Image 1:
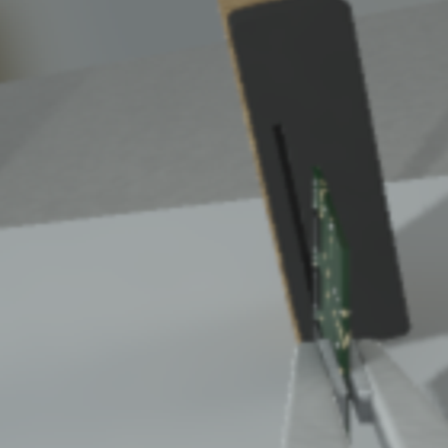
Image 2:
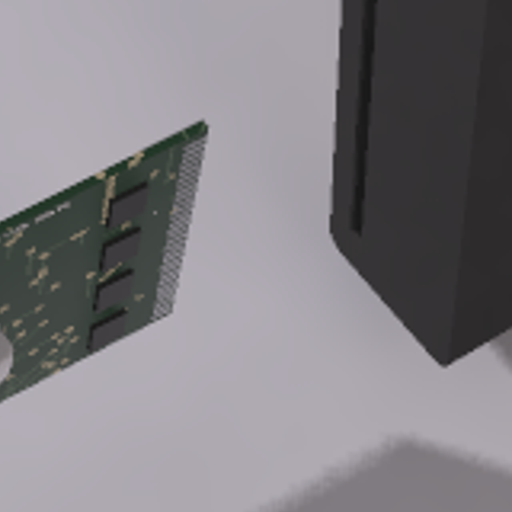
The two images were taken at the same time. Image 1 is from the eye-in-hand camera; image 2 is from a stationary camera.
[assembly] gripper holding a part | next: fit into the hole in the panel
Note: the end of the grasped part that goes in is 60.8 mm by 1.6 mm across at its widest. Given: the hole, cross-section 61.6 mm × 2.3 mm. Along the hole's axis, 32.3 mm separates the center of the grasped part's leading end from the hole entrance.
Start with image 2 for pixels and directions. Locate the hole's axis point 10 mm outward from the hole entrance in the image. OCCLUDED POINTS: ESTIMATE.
(309, 147)
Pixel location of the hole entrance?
(362, 118)
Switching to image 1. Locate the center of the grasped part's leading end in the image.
(317, 284)
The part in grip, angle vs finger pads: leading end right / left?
Right
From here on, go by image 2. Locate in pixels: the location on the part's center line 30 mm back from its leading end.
(14, 309)
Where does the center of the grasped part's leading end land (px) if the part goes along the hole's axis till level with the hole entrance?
(361, 124)
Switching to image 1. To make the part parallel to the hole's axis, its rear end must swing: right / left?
Right
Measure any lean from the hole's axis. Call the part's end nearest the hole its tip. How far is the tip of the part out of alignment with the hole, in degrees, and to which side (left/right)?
2.1 degrees, right
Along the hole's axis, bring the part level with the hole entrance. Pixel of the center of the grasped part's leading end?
(300, 234)
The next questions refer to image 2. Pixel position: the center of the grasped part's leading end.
(187, 221)
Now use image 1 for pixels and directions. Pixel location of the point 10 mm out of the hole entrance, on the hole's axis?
(304, 242)
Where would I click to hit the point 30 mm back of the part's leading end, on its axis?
(333, 347)
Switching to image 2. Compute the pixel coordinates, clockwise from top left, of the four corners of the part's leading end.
(203, 122), (209, 131), (173, 309), (167, 301)
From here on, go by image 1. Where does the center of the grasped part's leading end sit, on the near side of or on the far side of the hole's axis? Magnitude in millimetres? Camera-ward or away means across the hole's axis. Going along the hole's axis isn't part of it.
Far side, 2 mm
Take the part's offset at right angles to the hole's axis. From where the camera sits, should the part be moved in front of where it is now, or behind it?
in front
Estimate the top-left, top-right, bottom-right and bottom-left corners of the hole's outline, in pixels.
(273, 127), (282, 125), (324, 323), (316, 325)
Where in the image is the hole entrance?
(300, 228)
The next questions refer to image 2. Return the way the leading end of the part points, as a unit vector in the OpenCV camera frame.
[0.85, -0.43, 0.31]
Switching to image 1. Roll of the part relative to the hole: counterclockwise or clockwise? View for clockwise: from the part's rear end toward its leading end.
Clockwise
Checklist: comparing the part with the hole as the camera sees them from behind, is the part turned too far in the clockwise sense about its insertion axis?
Yes
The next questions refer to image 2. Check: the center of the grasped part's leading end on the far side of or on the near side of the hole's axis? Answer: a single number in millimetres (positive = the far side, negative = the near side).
2
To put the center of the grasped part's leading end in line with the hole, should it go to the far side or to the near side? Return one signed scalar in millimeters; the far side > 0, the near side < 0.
-2
